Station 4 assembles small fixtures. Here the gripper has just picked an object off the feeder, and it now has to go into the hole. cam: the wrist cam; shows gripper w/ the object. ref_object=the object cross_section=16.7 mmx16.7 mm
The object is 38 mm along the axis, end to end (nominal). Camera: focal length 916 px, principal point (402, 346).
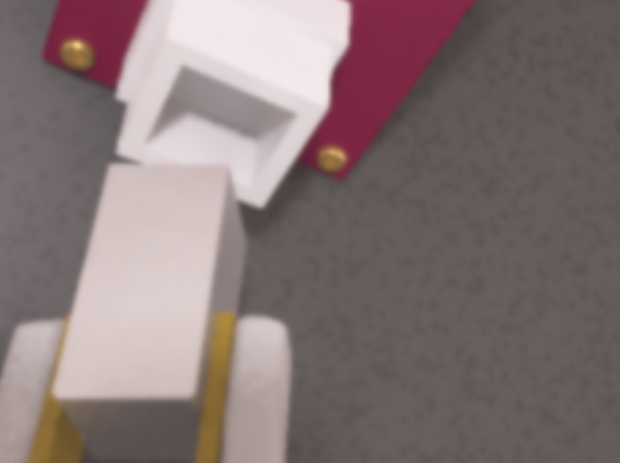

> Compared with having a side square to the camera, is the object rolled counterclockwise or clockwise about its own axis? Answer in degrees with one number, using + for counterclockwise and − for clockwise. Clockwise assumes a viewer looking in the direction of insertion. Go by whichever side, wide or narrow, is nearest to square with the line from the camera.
18
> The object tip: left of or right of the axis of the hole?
left
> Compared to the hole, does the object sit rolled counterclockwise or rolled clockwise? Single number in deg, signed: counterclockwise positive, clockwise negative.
30
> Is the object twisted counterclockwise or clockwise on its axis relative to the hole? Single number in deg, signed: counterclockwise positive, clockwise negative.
30
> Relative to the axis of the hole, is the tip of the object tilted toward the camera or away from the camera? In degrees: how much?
toward, 1 degree
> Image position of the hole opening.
(219, 130)
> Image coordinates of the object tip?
(182, 202)
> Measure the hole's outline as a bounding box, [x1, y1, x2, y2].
[142, 63, 298, 188]
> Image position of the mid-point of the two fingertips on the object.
(158, 334)
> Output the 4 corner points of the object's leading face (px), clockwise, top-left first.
(115, 164), (226, 164), (242, 237), (141, 237)
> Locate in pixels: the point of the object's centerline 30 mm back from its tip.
(150, 374)
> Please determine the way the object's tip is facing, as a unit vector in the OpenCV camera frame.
[0.00, -0.83, 0.56]
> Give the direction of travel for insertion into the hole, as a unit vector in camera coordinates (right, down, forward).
[-0.01, -0.82, 0.57]
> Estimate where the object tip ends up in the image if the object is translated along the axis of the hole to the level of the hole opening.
(196, 123)
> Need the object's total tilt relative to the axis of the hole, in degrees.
1 degree
